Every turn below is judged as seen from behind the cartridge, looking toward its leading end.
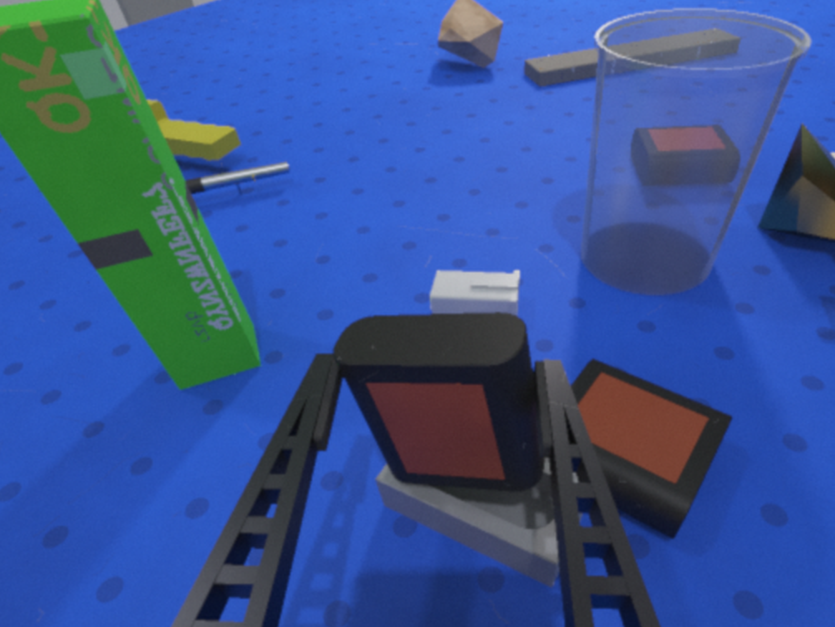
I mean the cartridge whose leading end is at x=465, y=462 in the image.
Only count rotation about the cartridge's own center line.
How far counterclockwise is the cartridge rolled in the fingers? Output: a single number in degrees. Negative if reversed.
-11.5
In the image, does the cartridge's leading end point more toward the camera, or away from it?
Away
